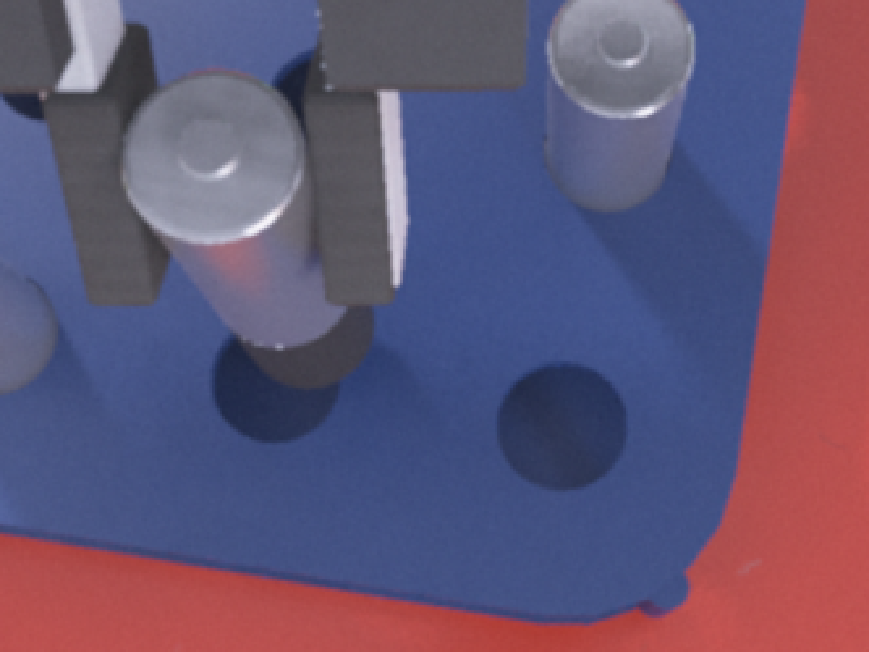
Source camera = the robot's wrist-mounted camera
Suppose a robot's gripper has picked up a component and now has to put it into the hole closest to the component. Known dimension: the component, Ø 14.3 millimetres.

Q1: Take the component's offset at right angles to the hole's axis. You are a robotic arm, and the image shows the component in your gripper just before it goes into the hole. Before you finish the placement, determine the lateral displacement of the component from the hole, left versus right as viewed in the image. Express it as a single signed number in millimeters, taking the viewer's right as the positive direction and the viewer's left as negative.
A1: +4.9 mm
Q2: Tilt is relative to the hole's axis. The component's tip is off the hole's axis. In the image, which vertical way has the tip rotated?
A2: Down
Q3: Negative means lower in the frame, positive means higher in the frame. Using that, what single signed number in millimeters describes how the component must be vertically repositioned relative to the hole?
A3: -4.4 mm
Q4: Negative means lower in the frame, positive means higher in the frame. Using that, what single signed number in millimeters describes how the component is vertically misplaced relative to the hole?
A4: +4.4 mm
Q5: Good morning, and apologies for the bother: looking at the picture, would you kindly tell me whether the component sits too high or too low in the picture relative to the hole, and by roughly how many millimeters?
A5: Too high, by 4.4 mm
